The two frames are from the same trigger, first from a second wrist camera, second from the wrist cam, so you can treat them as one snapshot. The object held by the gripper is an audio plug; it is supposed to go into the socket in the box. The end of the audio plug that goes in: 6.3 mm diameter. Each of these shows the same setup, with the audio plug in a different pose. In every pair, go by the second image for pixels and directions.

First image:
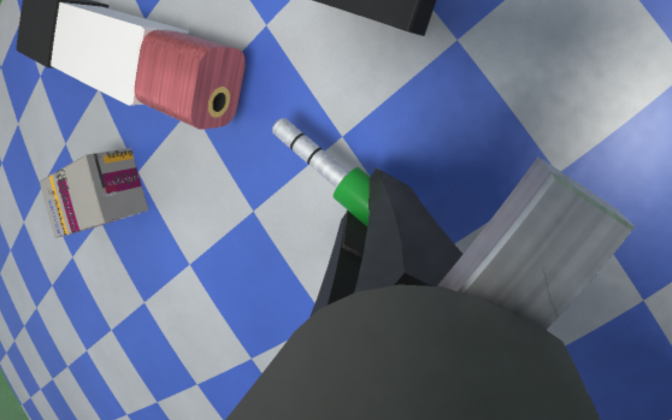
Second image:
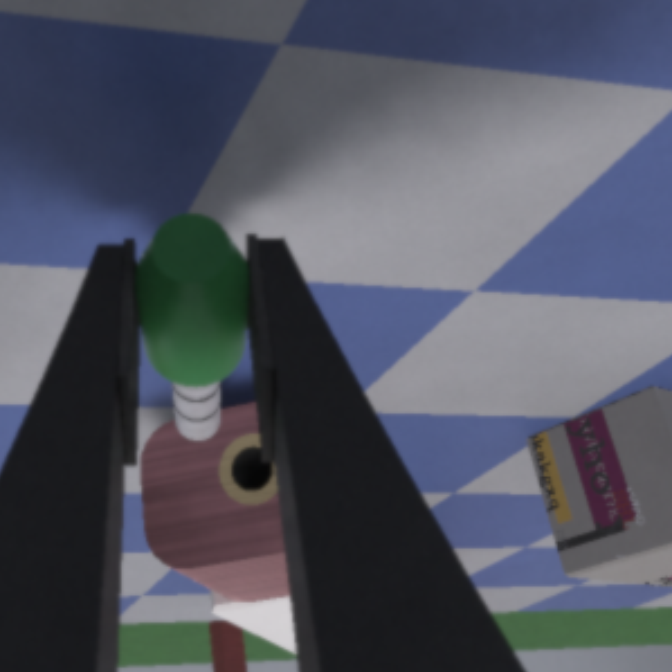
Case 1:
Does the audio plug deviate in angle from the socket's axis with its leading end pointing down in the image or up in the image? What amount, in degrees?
0 deg

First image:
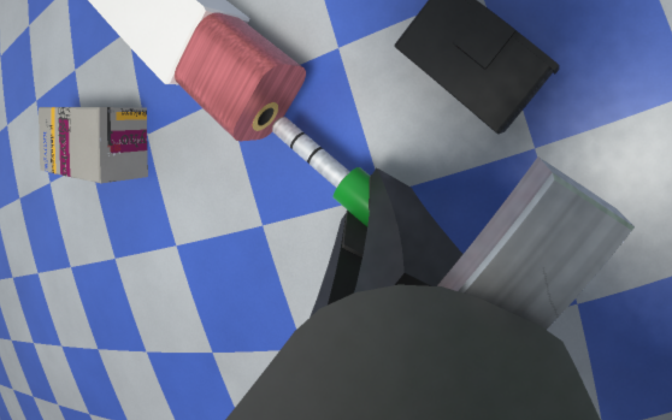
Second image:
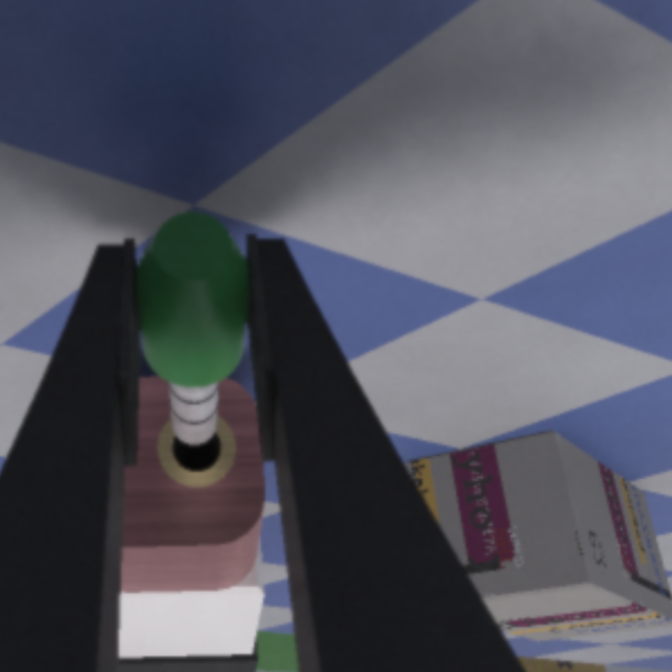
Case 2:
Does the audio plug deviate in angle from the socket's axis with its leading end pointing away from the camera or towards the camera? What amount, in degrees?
Towards, 1 deg

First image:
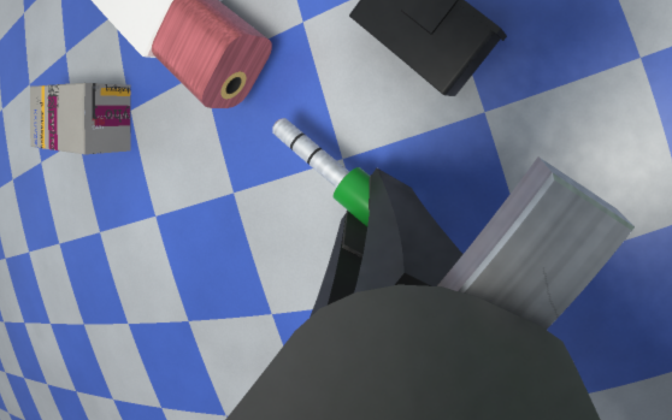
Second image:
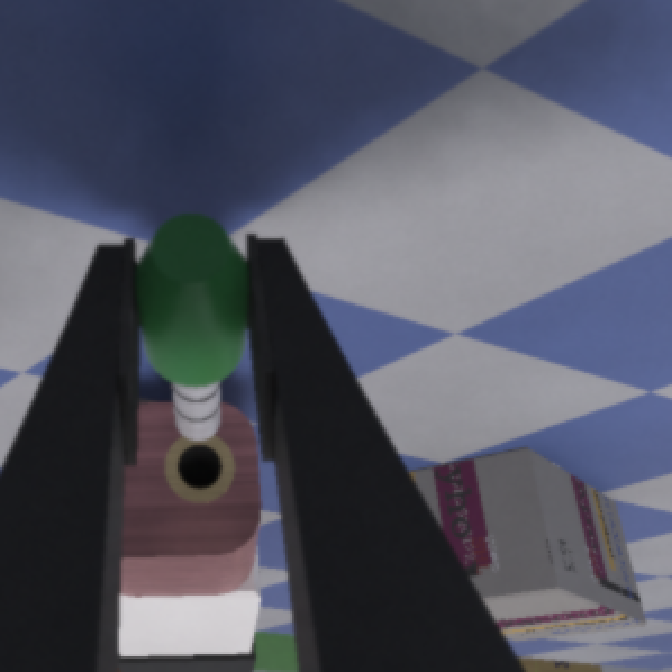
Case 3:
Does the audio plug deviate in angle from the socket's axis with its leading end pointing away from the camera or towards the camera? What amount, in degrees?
0 deg

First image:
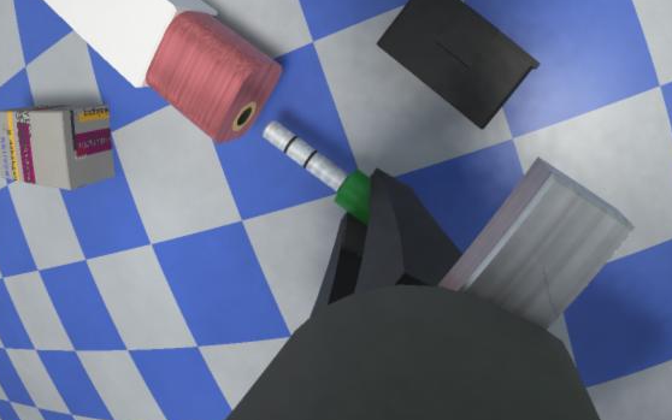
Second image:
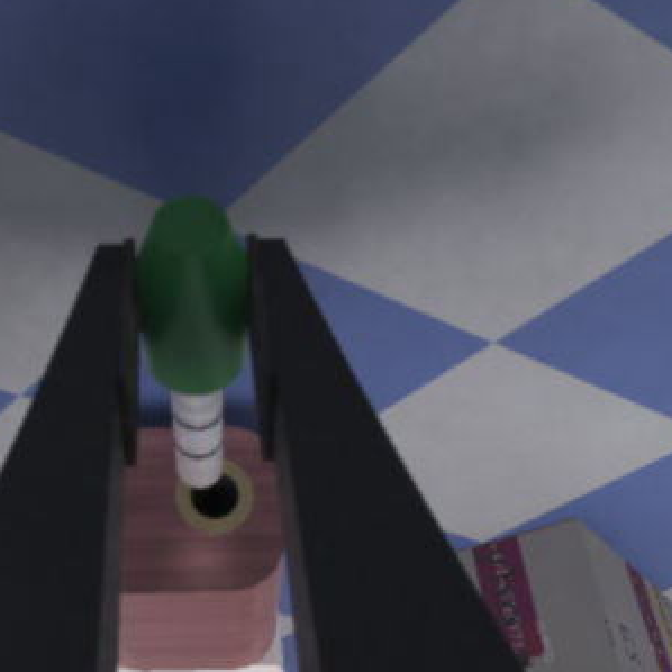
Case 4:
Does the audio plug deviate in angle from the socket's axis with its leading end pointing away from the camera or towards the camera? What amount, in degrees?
0 deg
